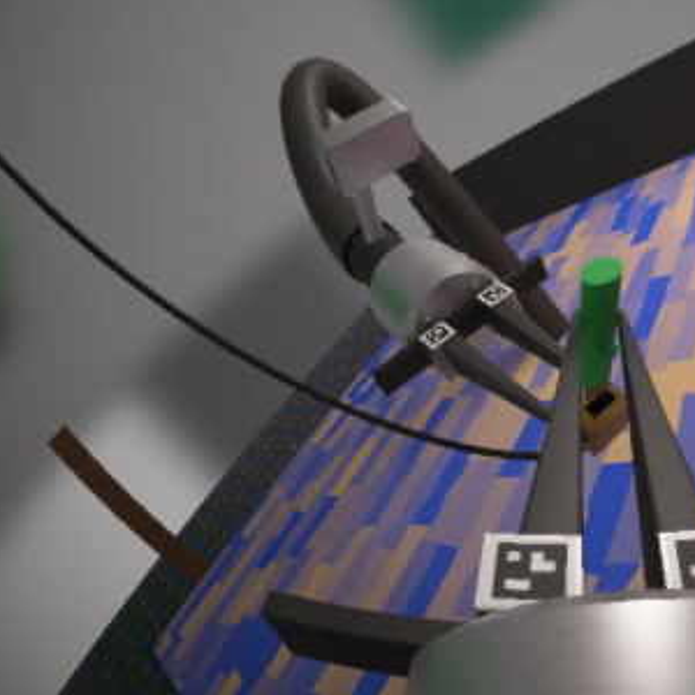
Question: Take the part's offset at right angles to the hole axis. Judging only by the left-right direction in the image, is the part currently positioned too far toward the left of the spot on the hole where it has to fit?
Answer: Yes
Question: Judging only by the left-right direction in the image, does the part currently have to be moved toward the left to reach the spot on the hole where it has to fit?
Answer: No
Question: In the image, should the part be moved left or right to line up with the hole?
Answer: Right
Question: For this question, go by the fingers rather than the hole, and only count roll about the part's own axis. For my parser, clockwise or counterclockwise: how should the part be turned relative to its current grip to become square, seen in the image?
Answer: clockwise
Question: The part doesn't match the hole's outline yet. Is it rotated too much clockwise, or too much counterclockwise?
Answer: It's rotated too much clockwise.
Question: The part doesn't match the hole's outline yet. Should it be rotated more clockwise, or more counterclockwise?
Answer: It should be rotated more counterclockwise.
